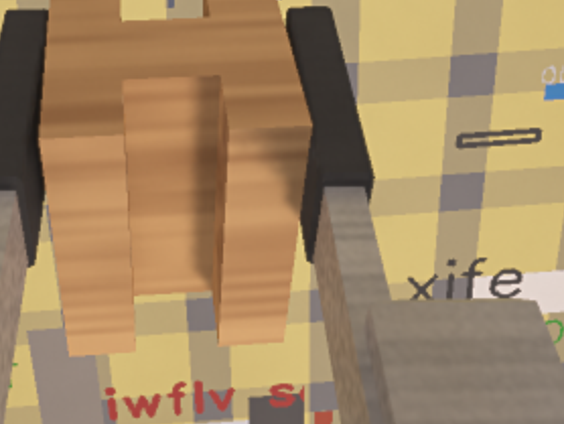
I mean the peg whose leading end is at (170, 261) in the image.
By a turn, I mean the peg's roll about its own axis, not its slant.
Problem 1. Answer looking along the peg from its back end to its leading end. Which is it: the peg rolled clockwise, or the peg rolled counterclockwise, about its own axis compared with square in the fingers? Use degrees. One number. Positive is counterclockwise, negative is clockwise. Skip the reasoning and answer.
3

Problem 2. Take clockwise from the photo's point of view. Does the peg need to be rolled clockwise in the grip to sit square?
yes

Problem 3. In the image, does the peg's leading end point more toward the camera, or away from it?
away
